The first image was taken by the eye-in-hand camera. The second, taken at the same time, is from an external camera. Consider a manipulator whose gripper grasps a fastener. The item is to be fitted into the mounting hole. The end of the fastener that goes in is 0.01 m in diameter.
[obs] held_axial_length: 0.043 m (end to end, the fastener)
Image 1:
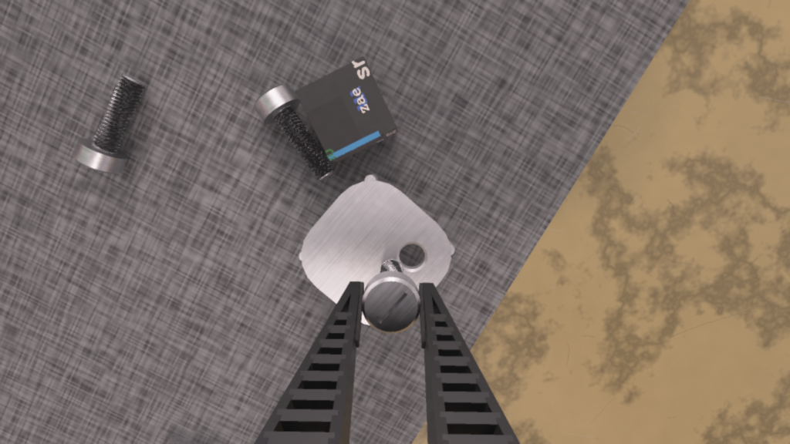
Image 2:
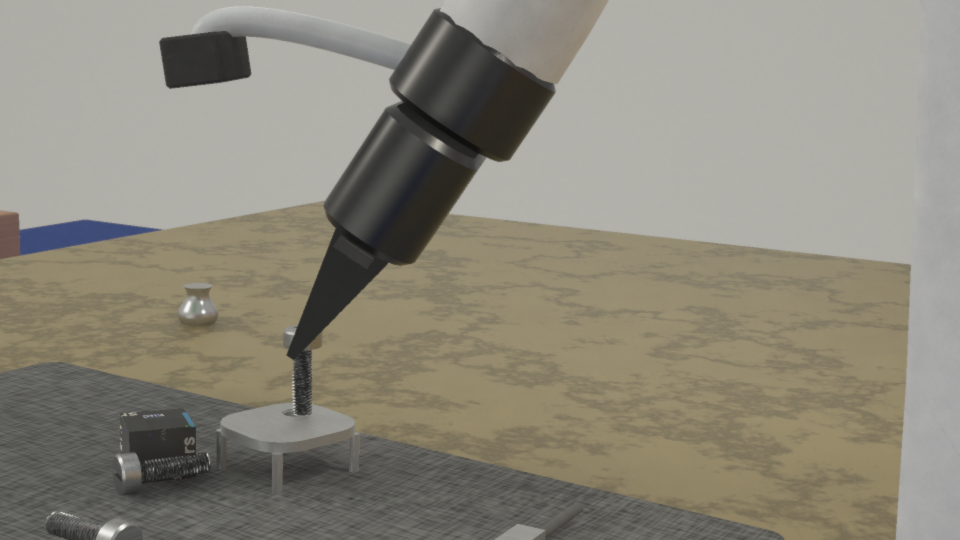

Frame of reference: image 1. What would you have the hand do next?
Move the fastener 8.8 mm right and 5.2 mm up in the image. Then push it straight in.
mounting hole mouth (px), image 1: (412, 257)
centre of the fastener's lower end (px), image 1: (391, 269)
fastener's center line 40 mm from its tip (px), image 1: (391, 303)
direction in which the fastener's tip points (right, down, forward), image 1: [0.00, -0.15, 0.99]
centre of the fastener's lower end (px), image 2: (302, 414)
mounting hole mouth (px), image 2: (295, 412)
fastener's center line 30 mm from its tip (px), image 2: (302, 354)
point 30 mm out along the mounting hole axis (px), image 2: (295, 354)
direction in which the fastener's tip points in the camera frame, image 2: [-0.03, 0.98, 0.18]
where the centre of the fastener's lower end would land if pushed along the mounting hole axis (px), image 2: (302, 418)
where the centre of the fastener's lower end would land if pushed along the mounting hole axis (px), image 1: (391, 268)
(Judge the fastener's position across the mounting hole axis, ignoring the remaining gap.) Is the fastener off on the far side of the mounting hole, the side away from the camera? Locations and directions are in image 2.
No
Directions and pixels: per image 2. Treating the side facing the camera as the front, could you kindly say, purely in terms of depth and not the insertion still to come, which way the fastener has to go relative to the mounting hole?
Toward the back
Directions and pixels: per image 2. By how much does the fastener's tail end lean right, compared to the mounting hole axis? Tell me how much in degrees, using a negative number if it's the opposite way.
-0.2
